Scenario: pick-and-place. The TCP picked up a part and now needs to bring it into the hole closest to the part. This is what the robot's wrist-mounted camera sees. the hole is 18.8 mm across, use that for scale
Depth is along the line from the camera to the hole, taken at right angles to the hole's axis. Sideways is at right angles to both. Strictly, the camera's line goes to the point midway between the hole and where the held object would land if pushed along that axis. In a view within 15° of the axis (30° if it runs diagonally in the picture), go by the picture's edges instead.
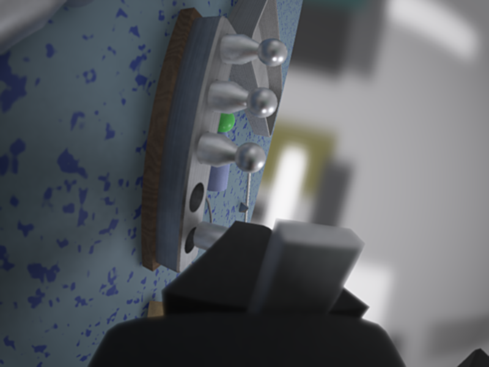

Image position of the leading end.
[200, 234]
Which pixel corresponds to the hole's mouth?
[191, 240]
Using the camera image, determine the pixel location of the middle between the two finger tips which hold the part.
[245, 240]
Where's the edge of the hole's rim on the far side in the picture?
[196, 241]
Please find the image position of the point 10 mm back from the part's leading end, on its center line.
[213, 238]
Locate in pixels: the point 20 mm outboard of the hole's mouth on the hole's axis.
[219, 250]
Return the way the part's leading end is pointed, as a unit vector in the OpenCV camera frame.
[-0.94, -0.15, 0.31]
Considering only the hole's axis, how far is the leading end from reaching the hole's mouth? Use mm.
3.6 mm
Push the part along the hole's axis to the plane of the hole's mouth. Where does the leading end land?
[195, 232]
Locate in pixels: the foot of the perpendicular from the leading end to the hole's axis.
[196, 242]
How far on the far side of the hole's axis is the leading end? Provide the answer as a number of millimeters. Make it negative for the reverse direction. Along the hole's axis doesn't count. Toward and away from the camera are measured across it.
1.8
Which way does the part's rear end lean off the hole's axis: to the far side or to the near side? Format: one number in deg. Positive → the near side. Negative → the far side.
8
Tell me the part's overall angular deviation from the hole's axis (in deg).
8
